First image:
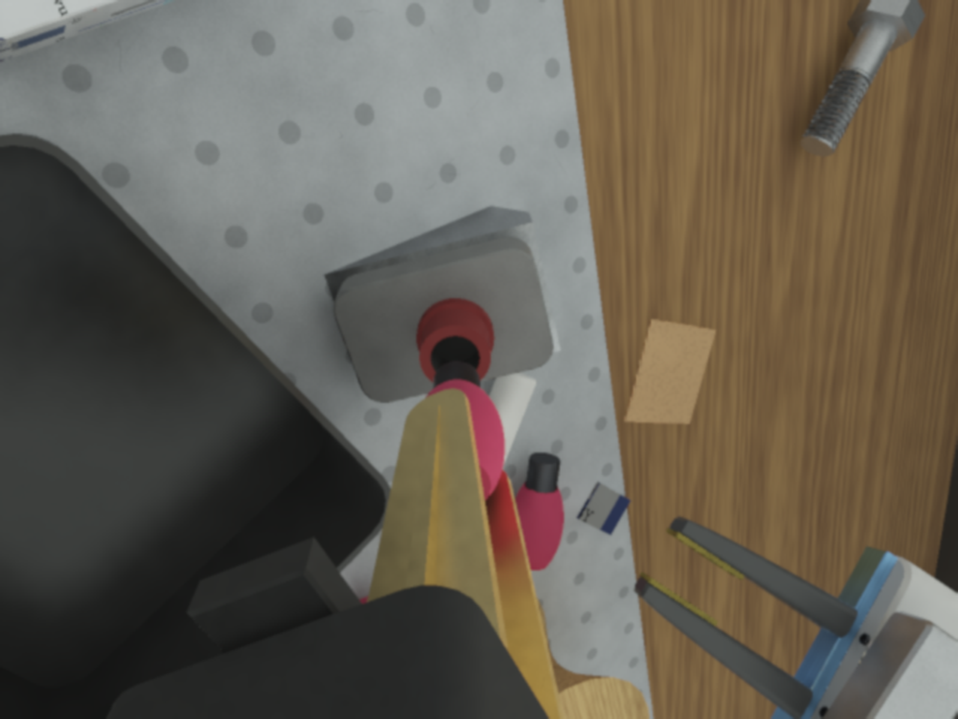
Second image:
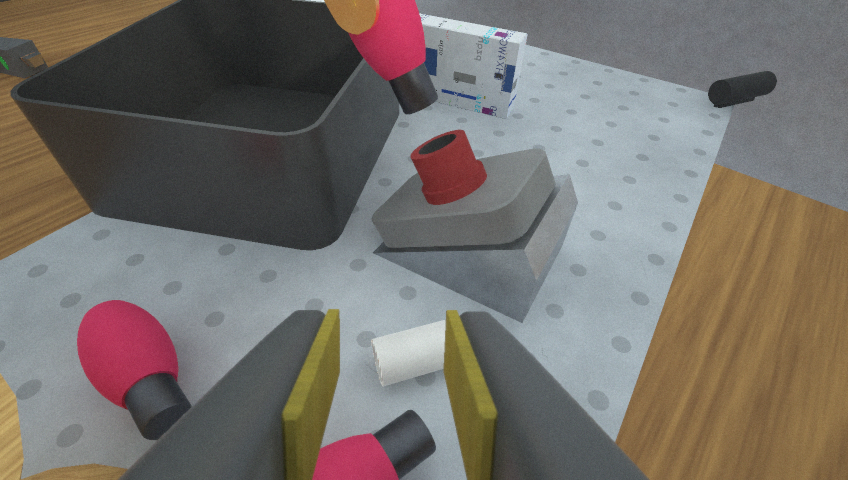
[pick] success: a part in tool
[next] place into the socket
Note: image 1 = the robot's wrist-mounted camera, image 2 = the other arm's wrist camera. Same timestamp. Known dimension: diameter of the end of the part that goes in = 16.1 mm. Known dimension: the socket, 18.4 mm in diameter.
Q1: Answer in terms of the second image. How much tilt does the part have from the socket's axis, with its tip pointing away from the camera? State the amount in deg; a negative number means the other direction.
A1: 1
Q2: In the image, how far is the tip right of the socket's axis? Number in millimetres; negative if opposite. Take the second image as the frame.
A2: 0.5
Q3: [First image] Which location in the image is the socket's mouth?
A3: [455, 358]
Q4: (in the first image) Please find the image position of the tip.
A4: [456, 380]
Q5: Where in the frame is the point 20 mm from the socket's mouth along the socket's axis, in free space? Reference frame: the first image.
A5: [455, 384]
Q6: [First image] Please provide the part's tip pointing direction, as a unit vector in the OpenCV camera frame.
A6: [-0.04, -0.46, 0.89]
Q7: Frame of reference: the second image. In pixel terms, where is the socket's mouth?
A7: [437, 144]
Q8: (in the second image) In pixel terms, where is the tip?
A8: [421, 105]
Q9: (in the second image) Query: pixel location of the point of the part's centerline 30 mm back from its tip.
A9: [389, 34]
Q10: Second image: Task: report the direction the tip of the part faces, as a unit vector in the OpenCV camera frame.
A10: [0.42, 0.78, 0.46]
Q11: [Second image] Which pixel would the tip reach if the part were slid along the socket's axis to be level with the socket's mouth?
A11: [438, 143]
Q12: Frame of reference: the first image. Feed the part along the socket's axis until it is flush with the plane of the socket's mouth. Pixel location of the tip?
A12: [456, 357]
